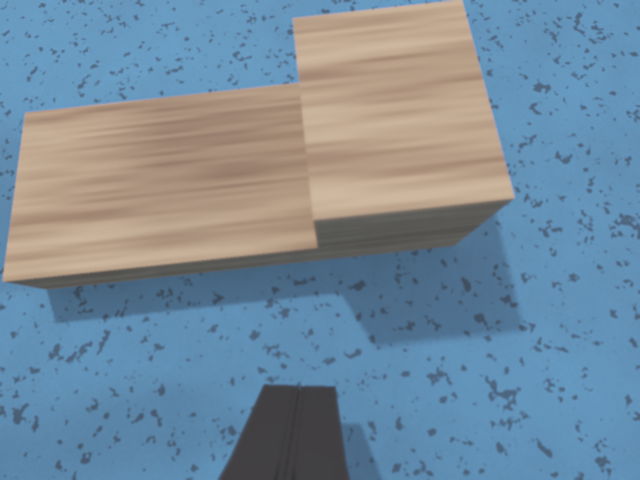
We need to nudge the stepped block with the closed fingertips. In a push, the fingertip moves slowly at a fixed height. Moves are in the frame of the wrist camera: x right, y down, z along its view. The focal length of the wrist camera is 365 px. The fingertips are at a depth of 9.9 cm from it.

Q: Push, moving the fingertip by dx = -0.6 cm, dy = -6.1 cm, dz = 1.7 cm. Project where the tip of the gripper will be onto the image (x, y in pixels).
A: (284, 195)

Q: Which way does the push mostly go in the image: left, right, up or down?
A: up

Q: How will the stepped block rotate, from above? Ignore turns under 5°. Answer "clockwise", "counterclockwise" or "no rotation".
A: no rotation
